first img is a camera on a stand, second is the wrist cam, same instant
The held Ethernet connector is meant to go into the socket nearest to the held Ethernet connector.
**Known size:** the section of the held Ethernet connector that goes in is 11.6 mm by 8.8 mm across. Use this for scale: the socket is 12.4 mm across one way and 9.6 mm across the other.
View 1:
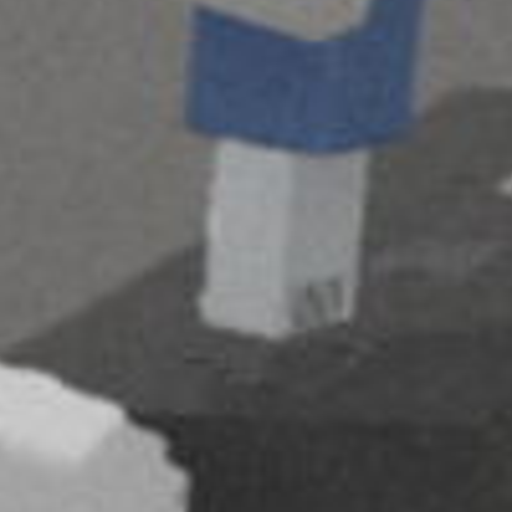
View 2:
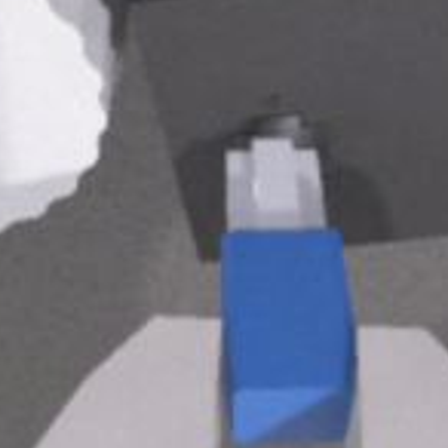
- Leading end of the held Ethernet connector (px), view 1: x=278, y=320
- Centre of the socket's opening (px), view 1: x=300, y=363
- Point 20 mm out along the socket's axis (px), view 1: x=283, y=115
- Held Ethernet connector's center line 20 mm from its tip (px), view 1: x=302, y=70
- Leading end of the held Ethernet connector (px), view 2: x=270, y=166
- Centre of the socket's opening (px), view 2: x=283, y=152
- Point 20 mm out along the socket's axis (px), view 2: x=286, y=258
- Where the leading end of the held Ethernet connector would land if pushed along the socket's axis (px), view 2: x=270, y=148
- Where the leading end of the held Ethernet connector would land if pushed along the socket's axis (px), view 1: x=281, y=368

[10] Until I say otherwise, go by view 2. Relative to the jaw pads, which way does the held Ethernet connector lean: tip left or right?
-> Left

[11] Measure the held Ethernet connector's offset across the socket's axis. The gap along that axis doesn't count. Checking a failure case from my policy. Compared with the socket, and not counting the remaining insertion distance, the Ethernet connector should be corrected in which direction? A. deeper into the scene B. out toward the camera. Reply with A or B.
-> A

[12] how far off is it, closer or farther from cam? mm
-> closer, 0.7 mm

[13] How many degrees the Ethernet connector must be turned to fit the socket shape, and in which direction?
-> 10.8° counterclockwise

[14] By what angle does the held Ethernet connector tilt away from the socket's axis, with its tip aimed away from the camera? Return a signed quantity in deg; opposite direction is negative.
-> -8.7

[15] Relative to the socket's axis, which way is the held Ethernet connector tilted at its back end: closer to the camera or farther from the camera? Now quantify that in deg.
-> Farther, 8.7°
